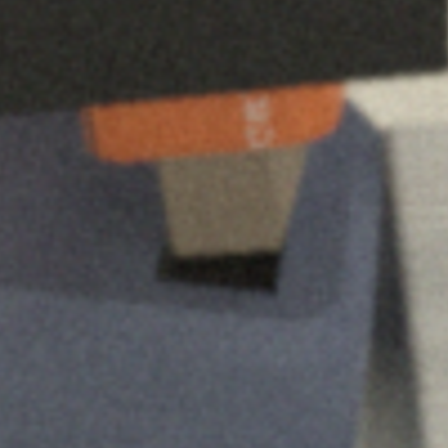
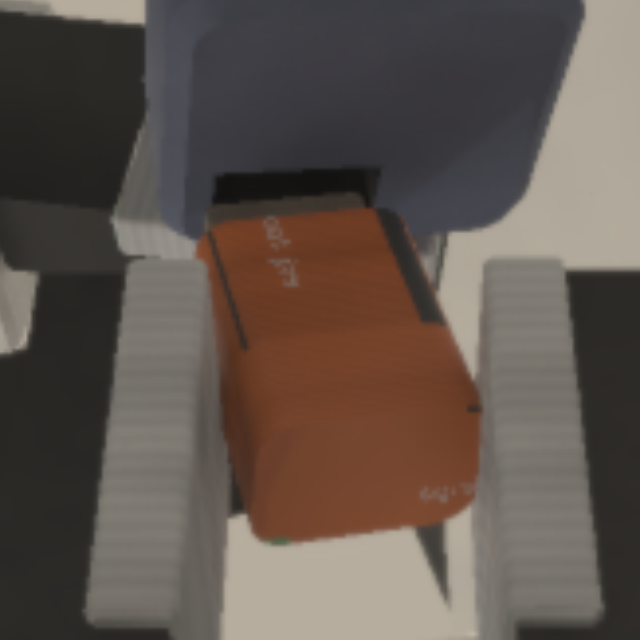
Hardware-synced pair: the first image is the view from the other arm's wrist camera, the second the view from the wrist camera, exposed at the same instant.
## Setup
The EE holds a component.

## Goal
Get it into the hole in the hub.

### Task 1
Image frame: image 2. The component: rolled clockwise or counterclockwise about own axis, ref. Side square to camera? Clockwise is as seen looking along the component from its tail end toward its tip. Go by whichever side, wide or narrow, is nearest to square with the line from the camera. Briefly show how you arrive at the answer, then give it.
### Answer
Across its tip, its midline runs from (206, 231) to (351, 217)
Square to the camera, that would run from (209, 249) to (349, 199)
So it's rolled about 19° clockwise
=> Clockwise

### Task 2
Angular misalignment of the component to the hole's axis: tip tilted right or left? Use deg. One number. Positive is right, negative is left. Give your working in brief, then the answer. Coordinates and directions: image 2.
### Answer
Tip at (279, 224)
20 mm back along its center line: (340, 394)
If it were straight, that would be at (313, 432)
The difference has a component of 32.9 px right
At about 13.09 px/mm, that's 32.9 / 13.09 = 2.5 mm
Its tail end leans asin(2.5 / 20) = 7° that way, so its tip points left
=> -7

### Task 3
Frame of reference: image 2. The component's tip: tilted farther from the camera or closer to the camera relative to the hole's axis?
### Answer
Farther

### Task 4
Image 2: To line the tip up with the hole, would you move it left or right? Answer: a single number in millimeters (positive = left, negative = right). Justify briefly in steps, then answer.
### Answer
Tip at (279, 224), hole at (295, 194)
Gap along the axis ≈ 2.4 mm
Pushed straight in, it lands at (276, 202)
Its miss has a component of 20.4 px left
Scale that way ≈ 11.92 px/mm
Offset = 20.4 / 11.92 = 1.7 mm
=> -1.7

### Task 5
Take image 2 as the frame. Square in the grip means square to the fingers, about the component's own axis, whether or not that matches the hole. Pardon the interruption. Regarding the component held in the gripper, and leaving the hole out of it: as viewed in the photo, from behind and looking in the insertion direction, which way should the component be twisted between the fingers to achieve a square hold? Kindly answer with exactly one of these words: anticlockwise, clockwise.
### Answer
anticlockwise

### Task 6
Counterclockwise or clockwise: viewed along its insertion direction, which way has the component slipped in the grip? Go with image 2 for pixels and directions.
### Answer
It has slipped clockwise in the grip.

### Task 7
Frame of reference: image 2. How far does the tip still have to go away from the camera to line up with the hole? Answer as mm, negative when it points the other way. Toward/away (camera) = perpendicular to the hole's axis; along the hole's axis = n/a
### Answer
-0.6

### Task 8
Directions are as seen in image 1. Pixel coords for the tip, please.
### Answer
(244, 203)

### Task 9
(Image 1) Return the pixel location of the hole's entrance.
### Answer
(228, 224)

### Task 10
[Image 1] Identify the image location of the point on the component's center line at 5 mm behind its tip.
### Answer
(231, 119)

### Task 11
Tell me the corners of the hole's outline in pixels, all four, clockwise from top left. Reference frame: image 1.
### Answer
(185, 161), (295, 174), (276, 295), (153, 281)

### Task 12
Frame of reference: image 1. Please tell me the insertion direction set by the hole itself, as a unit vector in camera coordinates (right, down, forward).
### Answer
[-0.05, 0.87, 0.50]

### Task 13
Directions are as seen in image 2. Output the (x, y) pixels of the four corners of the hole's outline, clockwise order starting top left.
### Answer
(214, 174), (382, 165), (372, 214), (210, 222)

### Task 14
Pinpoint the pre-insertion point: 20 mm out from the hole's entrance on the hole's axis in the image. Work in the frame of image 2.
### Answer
(330, 399)

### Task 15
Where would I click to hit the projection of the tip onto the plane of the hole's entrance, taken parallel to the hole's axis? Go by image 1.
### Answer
(241, 240)

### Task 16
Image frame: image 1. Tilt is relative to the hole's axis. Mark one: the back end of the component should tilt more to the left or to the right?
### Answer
right

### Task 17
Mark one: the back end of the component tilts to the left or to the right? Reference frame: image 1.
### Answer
left
